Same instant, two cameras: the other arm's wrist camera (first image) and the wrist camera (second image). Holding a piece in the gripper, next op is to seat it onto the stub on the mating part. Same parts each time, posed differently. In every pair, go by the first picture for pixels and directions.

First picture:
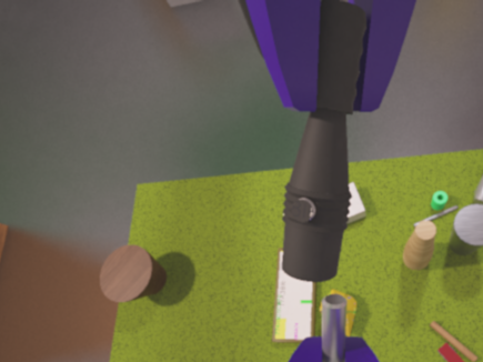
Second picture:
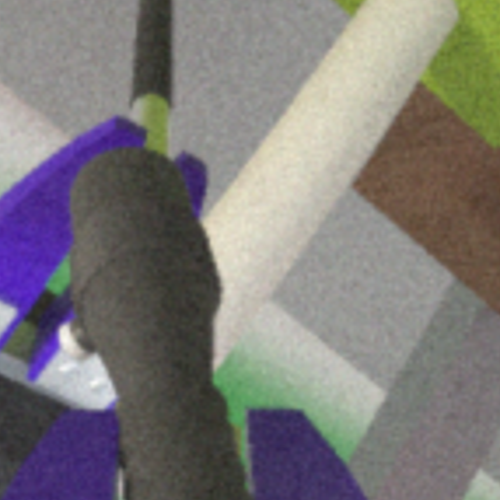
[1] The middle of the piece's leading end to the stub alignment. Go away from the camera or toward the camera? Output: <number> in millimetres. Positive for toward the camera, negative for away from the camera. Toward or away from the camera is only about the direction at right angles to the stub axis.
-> 10

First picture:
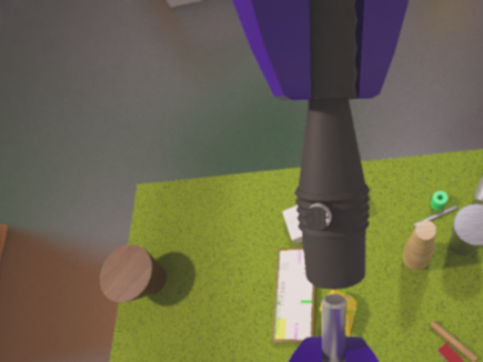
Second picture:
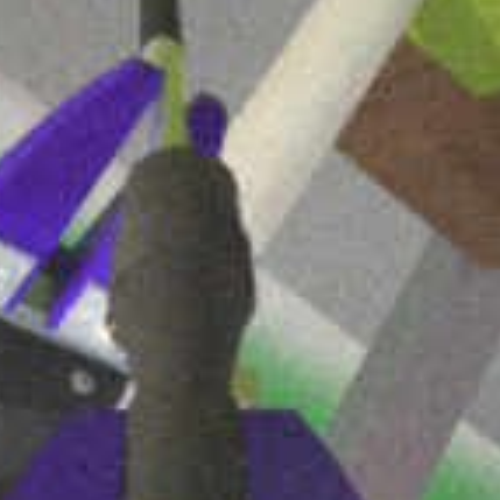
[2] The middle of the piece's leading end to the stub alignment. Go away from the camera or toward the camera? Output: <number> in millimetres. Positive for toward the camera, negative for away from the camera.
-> 2
